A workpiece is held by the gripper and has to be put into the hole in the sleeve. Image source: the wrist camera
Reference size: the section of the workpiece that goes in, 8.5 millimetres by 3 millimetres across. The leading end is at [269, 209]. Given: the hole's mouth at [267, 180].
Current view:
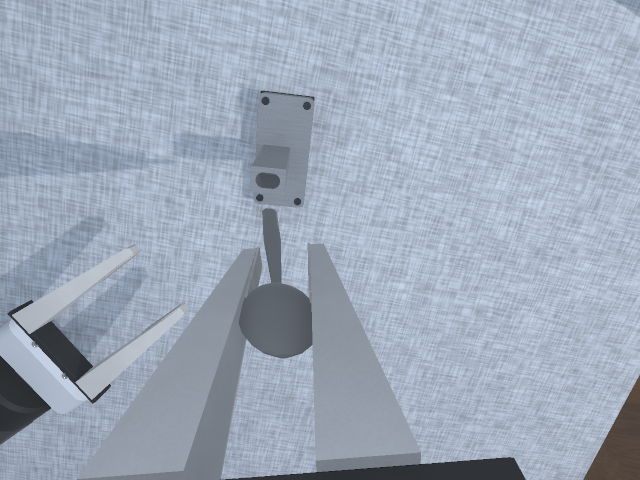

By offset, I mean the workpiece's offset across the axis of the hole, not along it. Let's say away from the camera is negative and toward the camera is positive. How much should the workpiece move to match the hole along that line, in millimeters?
+11 mm
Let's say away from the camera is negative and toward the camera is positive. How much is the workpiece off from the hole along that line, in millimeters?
-11 mm
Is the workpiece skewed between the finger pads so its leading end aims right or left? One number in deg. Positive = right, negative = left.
-6
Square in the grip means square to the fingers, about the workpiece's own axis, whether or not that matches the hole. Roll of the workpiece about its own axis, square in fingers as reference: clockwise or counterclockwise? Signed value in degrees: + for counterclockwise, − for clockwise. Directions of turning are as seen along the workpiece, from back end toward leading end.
-11
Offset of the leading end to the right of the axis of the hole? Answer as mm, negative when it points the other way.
6
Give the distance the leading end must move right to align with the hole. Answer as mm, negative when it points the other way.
-6
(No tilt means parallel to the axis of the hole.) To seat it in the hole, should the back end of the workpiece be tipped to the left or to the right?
left
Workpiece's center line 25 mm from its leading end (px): [270, 225]
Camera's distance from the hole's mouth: 24.9 cm
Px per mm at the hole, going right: 1.6
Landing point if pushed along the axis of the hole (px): [271, 198]
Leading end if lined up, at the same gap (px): [264, 190]
